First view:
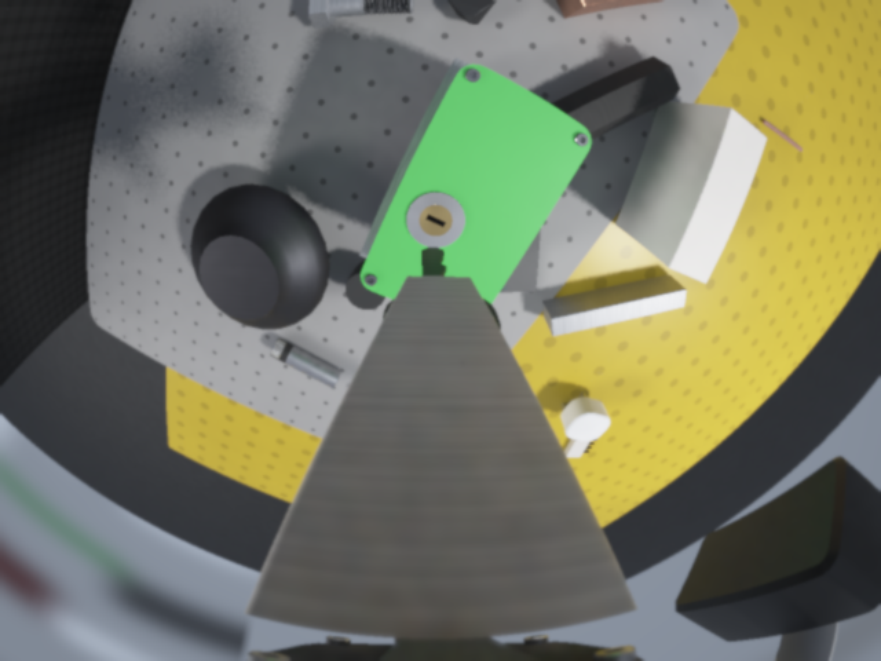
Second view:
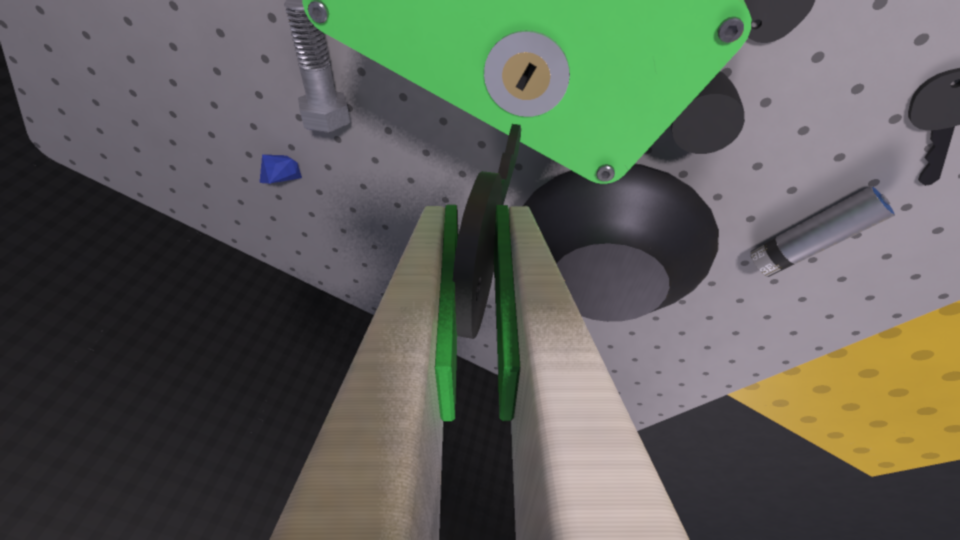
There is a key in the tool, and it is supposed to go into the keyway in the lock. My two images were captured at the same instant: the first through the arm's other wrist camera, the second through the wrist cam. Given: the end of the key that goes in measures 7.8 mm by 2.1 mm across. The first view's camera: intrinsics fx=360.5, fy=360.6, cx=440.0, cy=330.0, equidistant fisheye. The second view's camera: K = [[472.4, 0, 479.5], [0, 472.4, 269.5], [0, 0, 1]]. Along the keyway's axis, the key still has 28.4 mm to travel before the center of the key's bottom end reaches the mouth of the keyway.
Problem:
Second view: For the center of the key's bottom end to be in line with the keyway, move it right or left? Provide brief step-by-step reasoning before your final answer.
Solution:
Leading end at (516, 133), keyway at (526, 76)
Gap along the axis ≈ 28.4 mm
Pushed straight in, it lands at (532, 81)
Its miss has a component of 7.5 px right
Scale that way ≈ 3.51 px/mm
Offset = 7.5 / 3.51 = 2.1 mm
Final answer: Left

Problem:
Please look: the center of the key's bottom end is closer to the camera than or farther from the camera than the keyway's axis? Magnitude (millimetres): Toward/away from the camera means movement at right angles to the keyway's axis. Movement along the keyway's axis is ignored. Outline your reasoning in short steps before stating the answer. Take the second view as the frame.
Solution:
The second view: leading end at (516, 133), keyway at (526, 76)
The first view: leading end at (432, 249), keyway at (435, 220)
Let g be the gap along the axis, d the offset away from the second view's camera, and s the offset to the right in the second view
s ≈ 2.1 mm
In the second view it looks 12.7 mm out along the axis: 0.43 g + 0.9 d - 0.02 s = 12.7
In the first view it looks -1.0 mm across the axis (right is positive): -0.98 d - 0.22 s = -1.0
Solving: g = 28.5 mm, d = 0.5 mm
Final answer: Farther, 0.5 mm

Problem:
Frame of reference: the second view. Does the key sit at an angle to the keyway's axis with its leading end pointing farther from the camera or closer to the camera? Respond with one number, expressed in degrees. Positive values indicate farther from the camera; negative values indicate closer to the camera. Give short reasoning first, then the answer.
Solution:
If it were straight, the key would be seen about 31° from end-on
It's seen about 28° from end-on
Its tail end leans 31 - 28 = 3° closer to the camera, so its leading end points farther from the camera
Final answer: 3

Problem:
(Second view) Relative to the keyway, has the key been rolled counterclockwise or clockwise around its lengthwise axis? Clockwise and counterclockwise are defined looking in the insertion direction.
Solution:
Counterclockwise
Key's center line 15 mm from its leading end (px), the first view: (434, 267)
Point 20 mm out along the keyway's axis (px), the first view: (435, 236)
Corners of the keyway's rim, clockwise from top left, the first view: (428, 213), (446, 222), (443, 227), (425, 219)
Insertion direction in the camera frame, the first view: [-0.01, -0.56, 0.83]
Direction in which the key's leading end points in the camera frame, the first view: [-0.06, -0.57, 0.82]
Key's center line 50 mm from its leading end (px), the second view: (474, 271)
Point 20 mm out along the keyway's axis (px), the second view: (514, 111)
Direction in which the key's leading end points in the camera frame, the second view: [0.20, -0.68, 0.71]
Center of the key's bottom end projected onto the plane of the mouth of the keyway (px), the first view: (433, 225)
